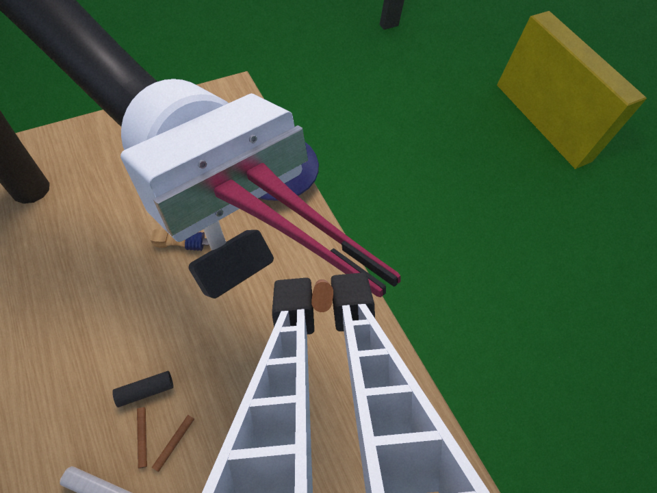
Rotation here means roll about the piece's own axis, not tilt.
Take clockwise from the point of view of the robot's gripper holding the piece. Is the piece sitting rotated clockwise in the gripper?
yes
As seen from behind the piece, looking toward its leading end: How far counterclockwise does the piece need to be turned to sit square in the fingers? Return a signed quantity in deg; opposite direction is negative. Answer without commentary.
12
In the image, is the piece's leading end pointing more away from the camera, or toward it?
away
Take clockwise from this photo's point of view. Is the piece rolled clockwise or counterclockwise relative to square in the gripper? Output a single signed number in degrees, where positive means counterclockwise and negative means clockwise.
-12
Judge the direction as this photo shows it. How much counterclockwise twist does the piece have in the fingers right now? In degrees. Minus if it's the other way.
-12
